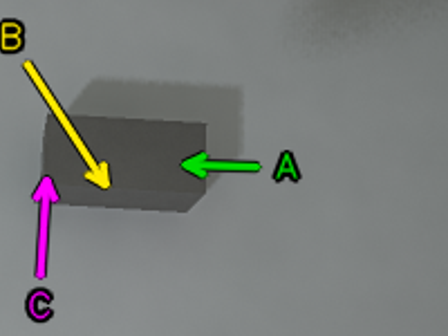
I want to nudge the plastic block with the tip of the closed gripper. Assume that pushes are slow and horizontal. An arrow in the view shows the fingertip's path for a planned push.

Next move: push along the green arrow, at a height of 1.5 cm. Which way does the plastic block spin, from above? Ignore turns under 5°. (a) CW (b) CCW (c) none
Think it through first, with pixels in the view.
The push goes from [256, 166] to [185, 164].
In the view, it goes mostly left.
The center of mass is at [119, 164].
The push's line passes through the center of mass.
Pushing left, through the center of mass, slides it with almost no turn.
Answer: c
